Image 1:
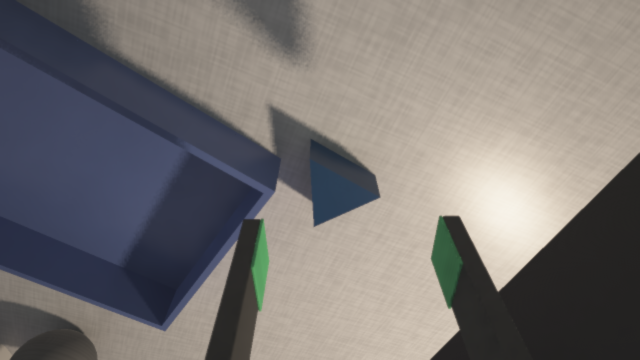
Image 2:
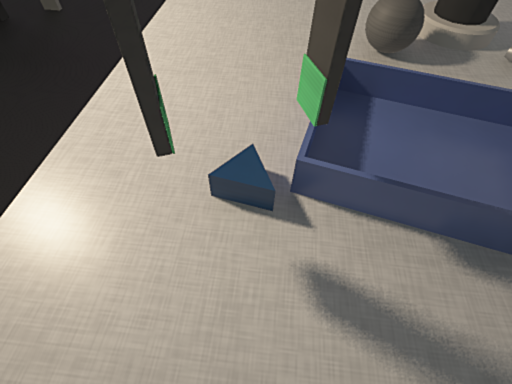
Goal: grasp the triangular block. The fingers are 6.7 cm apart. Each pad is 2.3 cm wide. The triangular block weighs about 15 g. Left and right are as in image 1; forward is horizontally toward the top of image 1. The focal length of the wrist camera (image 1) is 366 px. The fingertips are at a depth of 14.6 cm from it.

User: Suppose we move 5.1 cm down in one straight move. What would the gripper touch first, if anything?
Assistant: The tray
